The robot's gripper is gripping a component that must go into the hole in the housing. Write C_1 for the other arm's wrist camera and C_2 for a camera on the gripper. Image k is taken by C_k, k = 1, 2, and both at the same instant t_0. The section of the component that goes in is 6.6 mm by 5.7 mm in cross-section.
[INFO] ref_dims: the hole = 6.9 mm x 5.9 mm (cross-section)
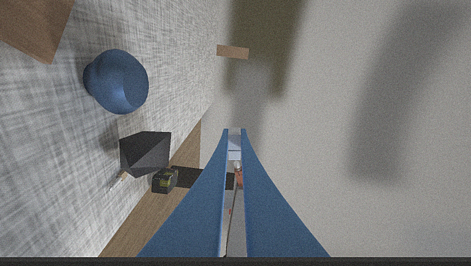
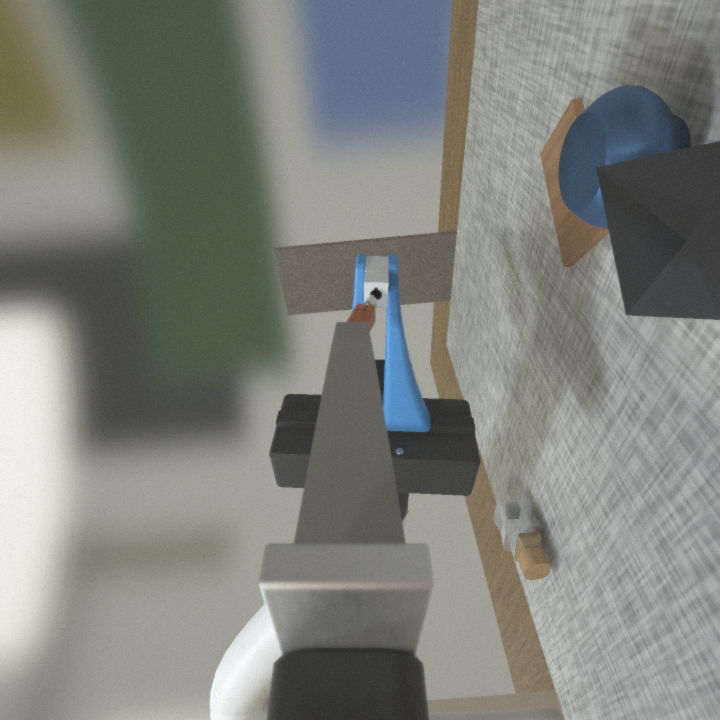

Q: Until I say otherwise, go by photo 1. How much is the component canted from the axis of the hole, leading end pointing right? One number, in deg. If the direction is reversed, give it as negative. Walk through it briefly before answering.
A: Leading end at (236, 162)
20 mm back along its center line: (241, 177)
If it were straight, that would be at (236, 177)
The difference has a component of 4.9 px right
At about 0.95 px/mm, that's 4.9 / 0.95 = 5.2 mm
Its back end leans asin(5.2 / 20) = 15° that way, so its leading end points left
=> -15
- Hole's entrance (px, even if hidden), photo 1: (234, 156)
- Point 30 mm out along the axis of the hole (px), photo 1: (234, 179)
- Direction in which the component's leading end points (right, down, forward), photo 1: [-0.26, -0.88, -0.40]
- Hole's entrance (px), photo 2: (375, 294)
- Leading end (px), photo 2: (372, 301)
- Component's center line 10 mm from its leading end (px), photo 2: (365, 313)
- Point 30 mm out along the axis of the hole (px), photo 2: (374, 332)
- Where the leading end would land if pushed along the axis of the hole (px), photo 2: (372, 291)
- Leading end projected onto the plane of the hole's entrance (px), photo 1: (236, 155)
